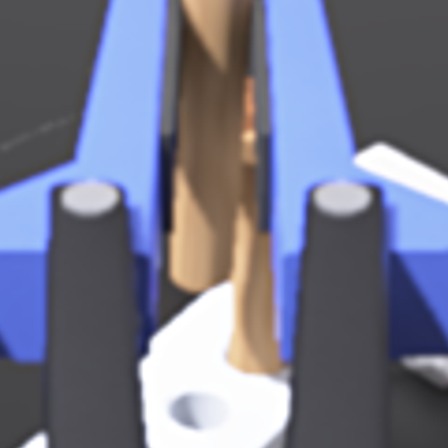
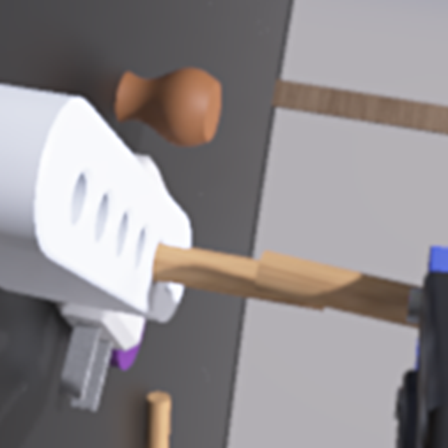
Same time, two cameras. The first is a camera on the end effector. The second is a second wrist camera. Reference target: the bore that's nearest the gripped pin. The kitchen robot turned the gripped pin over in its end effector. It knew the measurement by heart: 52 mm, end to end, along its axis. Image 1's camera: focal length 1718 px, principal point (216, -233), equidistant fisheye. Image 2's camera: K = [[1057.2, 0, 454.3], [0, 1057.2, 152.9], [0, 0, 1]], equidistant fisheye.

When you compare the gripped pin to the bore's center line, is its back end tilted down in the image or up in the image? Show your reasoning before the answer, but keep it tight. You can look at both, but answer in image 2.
Tip at (261, 270)
20 mm back along its center line: (368, 295)
If it were straight, that would be at (369, 289)
The difference has a component of 6.8 px down in the image
At about 5.55 px/mm, that's 6.8 / 5.55 = 1.2 mm
Its back end leans asin(1.2 / 20) = 3° that way, so its tip points up in the image
Answer: Down
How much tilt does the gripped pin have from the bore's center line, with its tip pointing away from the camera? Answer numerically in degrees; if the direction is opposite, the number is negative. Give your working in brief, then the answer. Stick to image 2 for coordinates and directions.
If it were straight, the gripped pin would be seen about 81° from end-on
It's seen about 78° from end-on
Its back end leans 81 - 78 = 3° towards the camera, so its tip points away from the camera
Answer: 3
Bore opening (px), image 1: (200, 406)
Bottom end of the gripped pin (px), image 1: (202, 270)
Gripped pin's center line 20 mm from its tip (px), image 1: (210, 143)
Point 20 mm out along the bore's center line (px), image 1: (202, 288)
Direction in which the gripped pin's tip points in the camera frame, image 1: [-0.05, 0.90, 0.44]
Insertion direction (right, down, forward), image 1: [-0.02, 0.93, 0.37]
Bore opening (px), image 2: (142, 249)
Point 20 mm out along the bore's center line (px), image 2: (246, 268)
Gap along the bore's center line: 22.8 mm
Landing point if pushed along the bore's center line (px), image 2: (142, 249)
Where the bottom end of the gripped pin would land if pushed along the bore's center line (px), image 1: (200, 406)
